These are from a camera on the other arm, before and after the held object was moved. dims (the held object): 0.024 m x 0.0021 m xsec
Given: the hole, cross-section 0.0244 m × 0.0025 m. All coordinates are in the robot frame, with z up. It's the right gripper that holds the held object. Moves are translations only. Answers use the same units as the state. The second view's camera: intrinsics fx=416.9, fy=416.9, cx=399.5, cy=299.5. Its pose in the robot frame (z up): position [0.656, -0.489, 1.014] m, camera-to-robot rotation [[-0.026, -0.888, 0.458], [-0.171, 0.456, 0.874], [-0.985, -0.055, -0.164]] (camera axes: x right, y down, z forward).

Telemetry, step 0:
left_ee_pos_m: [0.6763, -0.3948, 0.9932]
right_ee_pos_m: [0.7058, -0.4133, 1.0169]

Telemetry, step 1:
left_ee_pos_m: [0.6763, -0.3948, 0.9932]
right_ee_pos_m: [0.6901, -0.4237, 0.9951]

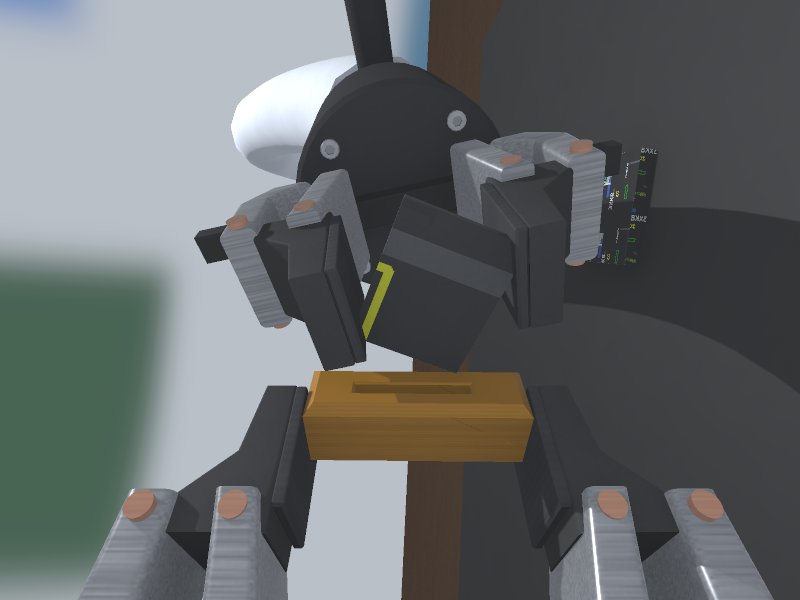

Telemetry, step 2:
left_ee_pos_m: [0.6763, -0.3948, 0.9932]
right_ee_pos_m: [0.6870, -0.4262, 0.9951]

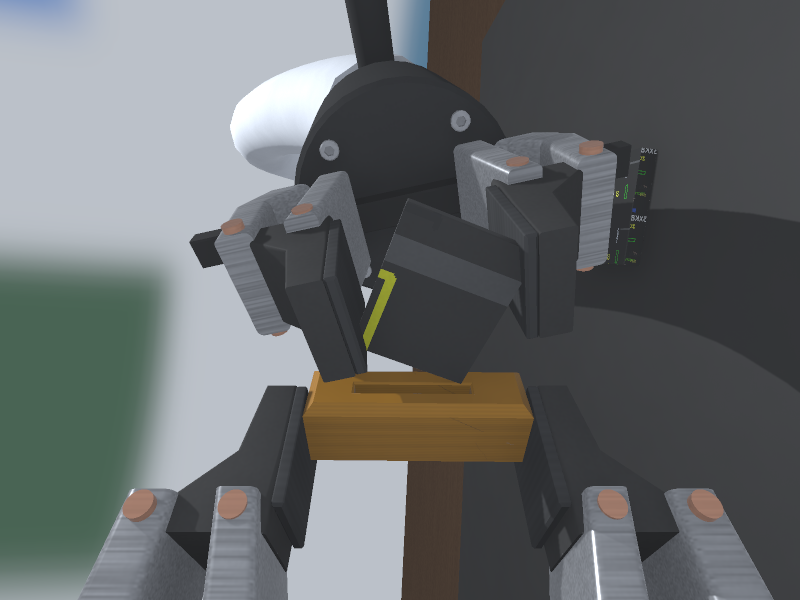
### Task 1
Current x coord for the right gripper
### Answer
0.6870
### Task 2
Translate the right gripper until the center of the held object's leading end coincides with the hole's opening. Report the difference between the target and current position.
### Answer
[-0.0045, 0.0029, -0.0016]
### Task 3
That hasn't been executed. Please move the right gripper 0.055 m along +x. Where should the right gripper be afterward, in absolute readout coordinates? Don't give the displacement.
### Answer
[0.7420, -0.4262, 0.9951]
